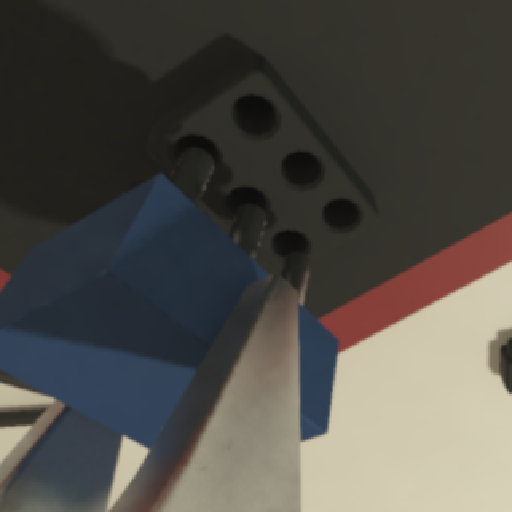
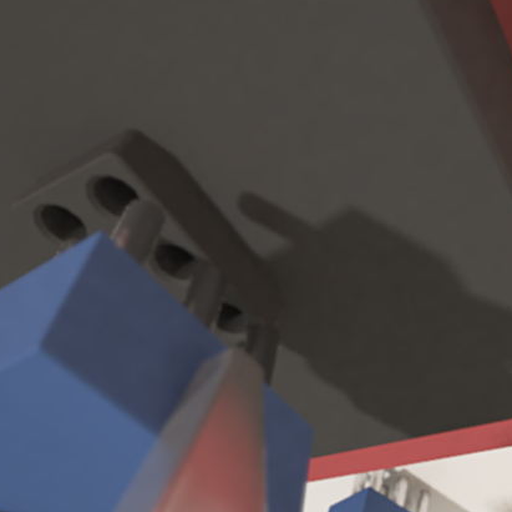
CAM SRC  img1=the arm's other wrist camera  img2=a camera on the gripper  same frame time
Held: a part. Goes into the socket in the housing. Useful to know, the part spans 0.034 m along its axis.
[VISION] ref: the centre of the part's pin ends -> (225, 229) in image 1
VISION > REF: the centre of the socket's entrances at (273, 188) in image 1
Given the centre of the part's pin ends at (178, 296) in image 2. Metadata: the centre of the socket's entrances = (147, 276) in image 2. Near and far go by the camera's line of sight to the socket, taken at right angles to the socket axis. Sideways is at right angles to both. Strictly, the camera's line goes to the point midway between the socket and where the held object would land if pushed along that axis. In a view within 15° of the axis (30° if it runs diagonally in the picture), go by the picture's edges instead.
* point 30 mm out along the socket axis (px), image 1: (273, 306)
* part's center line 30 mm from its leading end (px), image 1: (170, 372)
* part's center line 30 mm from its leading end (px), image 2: (114, 467)
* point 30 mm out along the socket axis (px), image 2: (41, 429)
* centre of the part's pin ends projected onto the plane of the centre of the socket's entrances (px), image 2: (196, 267)
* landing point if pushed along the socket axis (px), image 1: (227, 207)

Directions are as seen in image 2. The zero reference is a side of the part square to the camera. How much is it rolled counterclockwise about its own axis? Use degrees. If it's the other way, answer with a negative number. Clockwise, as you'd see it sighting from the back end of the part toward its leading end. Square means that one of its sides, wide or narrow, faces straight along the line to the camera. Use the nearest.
-32

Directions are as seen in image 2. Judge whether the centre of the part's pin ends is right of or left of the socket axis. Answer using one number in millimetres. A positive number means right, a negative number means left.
+5.0

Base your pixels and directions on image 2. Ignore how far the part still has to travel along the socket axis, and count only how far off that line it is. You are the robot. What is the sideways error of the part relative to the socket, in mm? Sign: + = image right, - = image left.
+5.0 mm

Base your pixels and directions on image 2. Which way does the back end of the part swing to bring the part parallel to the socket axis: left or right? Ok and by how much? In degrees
left, 7 degrees

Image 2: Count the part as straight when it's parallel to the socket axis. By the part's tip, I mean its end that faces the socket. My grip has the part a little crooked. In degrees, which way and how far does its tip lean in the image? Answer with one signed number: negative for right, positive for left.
7°

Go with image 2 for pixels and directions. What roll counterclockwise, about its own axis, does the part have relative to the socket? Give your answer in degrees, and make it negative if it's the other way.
+1

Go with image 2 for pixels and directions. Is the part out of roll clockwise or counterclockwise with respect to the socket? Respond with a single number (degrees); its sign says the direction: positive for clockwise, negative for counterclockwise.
-1

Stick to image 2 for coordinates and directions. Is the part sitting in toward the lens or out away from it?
in

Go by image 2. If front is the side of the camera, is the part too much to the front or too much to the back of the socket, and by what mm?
Too much to the front, 7.6 mm.

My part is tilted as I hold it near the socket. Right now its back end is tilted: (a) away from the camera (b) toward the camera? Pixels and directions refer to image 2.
b

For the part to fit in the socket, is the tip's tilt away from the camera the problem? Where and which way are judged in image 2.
Yes
